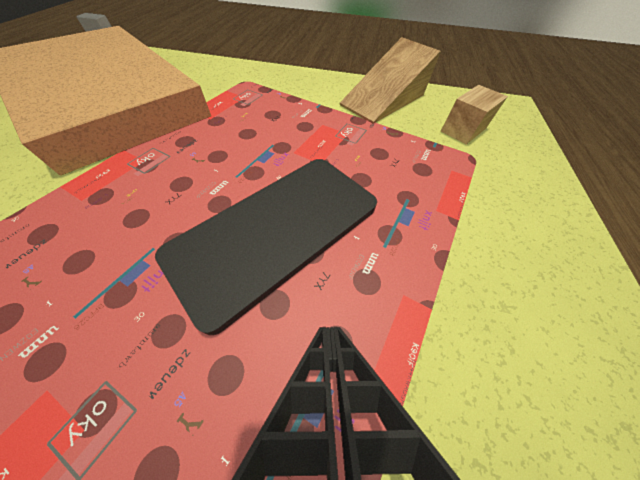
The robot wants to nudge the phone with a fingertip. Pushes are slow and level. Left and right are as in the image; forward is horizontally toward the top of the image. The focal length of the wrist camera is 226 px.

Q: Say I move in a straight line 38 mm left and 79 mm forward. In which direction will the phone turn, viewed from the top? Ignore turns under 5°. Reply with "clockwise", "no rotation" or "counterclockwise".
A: no rotation
